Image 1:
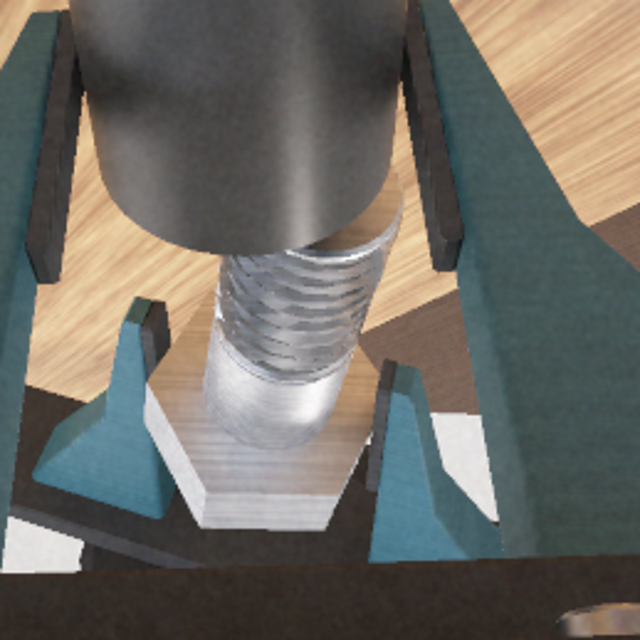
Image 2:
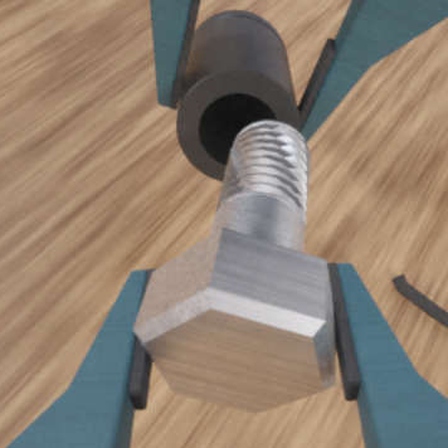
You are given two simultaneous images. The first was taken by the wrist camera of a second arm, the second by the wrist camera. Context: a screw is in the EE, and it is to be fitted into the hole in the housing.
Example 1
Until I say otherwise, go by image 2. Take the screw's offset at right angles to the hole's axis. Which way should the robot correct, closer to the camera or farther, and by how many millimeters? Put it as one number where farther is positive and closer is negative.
-2.8 mm
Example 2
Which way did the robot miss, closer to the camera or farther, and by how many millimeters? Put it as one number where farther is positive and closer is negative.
+2.8 mm
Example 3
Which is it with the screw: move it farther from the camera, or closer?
Move it closer to the camera, 2.8 mm.
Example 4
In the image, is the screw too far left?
No
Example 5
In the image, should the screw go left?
Yes
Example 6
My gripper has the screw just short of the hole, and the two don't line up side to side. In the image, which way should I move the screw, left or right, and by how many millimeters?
Left, 7.7 mm
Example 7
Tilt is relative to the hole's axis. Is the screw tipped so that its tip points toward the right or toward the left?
Its tip points toward the right.
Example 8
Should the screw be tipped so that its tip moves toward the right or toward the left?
Its tip should move toward the left.
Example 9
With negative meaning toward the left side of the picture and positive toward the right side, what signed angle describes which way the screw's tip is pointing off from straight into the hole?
+8°
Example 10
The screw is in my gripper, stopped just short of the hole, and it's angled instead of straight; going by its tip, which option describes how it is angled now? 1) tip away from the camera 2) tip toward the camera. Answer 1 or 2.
2
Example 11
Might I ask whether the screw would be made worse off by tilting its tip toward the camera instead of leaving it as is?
Yes
